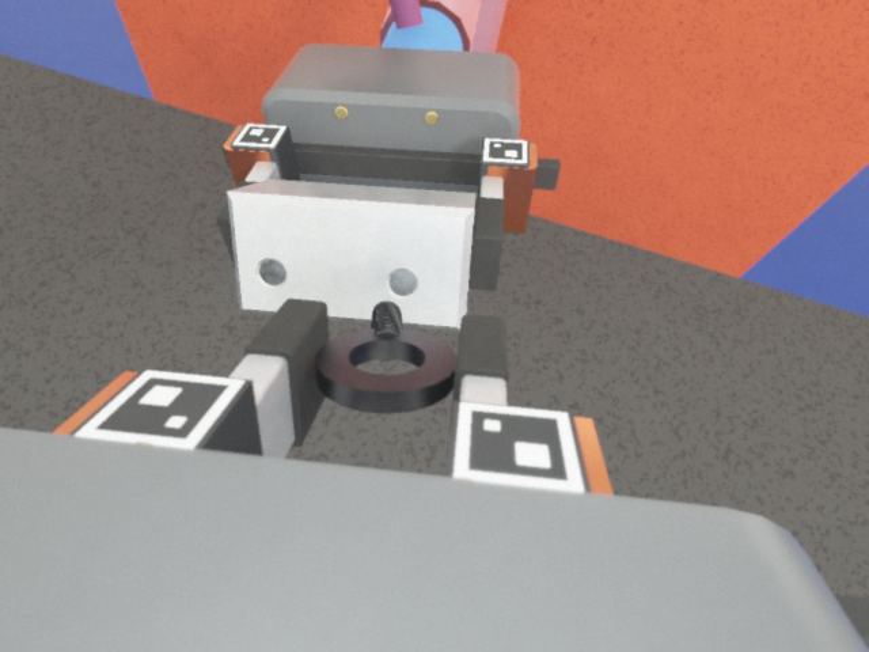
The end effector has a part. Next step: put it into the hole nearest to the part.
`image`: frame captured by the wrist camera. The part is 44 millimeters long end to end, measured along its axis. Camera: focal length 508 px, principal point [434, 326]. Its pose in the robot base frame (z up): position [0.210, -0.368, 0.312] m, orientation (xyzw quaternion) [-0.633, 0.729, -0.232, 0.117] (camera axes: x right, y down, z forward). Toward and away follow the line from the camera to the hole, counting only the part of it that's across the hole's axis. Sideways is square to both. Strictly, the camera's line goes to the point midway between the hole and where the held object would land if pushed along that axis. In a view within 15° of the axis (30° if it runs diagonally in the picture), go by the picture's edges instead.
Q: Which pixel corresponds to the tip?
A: [386, 314]
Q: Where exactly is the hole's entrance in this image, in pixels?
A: [402, 284]
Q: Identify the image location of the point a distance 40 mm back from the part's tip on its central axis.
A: [387, 392]
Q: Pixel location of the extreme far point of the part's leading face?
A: [380, 326]
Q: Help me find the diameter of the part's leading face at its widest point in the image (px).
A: 29 px
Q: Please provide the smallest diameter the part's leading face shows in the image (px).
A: 27 px
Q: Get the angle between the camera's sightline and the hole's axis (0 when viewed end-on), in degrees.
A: 20 degrees
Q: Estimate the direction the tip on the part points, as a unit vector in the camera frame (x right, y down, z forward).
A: [-0.09, -0.39, 0.92]
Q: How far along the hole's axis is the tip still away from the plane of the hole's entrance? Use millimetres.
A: 20.2 mm
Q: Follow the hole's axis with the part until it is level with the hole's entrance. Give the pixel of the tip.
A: [399, 289]
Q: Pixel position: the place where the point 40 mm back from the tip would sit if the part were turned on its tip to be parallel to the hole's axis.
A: [348, 390]
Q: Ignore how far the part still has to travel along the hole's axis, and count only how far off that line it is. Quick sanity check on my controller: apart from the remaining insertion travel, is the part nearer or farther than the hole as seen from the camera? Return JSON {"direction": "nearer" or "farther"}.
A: {"direction": "farther"}
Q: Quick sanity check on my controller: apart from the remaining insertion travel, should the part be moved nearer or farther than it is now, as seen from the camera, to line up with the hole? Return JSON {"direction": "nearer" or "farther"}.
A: {"direction": "nearer"}
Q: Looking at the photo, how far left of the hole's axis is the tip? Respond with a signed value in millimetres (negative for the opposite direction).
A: 0.1
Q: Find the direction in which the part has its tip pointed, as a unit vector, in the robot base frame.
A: [0.78, -0.12, -0.61]
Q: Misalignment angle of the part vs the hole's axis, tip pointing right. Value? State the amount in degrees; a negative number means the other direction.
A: -10
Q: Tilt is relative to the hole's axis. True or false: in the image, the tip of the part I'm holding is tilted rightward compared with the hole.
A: False
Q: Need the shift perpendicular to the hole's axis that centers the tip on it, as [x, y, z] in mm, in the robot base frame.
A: [0.8, -1.0, 1.6]
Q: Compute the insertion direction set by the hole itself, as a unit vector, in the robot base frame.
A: [0.74, -0.30, -0.60]
